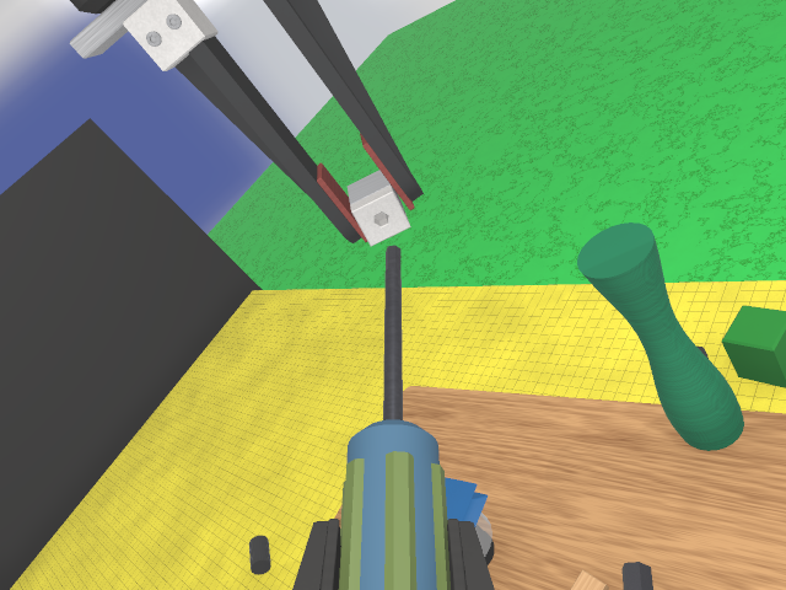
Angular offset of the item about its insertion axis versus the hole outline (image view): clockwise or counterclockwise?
clockwise
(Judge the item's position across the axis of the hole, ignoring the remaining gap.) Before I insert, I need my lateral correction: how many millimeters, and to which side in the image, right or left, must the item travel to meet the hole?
1.0 mm, left
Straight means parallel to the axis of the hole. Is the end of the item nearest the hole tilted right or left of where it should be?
right
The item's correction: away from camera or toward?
Away from the camera.
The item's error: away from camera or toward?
Toward the camera.
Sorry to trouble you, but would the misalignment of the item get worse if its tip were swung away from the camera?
No
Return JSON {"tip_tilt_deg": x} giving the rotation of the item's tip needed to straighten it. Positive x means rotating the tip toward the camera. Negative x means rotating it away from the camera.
{"tip_tilt_deg": -16}
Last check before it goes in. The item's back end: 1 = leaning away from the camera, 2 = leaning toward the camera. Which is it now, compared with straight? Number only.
1
